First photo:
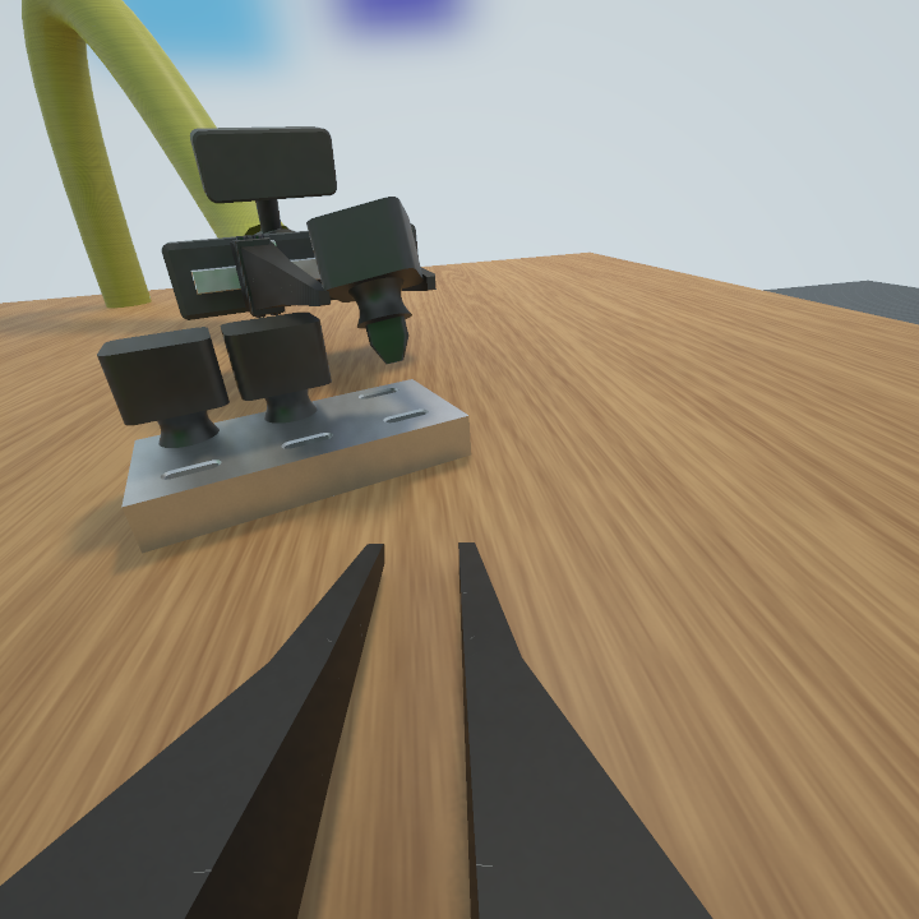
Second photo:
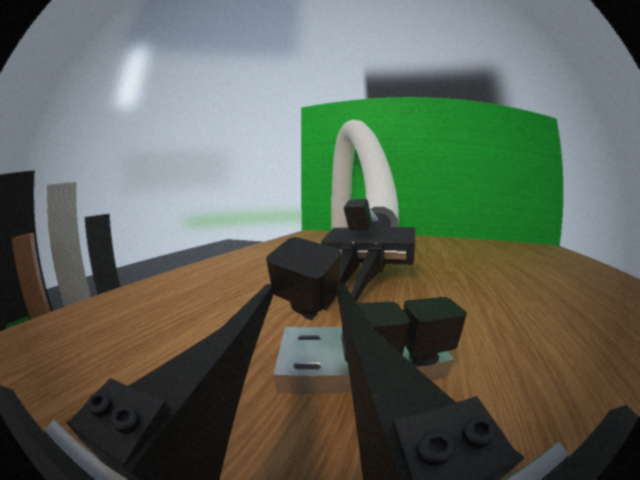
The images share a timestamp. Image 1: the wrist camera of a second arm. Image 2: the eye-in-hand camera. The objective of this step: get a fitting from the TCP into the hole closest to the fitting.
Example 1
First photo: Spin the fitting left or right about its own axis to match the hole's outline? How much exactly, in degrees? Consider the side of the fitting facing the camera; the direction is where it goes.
right, 29°
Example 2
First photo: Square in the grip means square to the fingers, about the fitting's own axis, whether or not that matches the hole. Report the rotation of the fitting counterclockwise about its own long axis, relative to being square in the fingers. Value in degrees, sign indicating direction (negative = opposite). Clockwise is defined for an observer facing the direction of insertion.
-29
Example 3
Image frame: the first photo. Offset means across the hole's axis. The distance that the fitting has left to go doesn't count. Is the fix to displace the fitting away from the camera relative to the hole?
No
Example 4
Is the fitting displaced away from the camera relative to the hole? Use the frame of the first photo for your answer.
Yes
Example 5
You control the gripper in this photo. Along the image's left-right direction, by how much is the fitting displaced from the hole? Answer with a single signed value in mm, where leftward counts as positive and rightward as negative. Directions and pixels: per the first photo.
+1.7 mm
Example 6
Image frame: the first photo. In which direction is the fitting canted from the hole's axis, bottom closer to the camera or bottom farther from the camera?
closer
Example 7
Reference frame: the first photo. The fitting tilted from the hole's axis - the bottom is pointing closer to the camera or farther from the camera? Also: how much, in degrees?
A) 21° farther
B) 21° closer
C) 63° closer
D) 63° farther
B
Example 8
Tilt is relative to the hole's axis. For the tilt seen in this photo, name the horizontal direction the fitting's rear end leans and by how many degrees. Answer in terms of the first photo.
Left, 7°
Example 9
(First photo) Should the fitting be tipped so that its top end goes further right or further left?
right
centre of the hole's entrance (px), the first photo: (406,415)
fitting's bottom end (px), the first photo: (394,362)
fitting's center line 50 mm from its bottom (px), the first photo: (361,228)
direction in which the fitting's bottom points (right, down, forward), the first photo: [0.23, 0.97, 0.11]
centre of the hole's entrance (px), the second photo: (309,337)
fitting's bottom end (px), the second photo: (307,318)
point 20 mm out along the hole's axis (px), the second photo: (308,314)
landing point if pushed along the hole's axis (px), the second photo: (308,341)
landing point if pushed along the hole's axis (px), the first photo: (401,411)
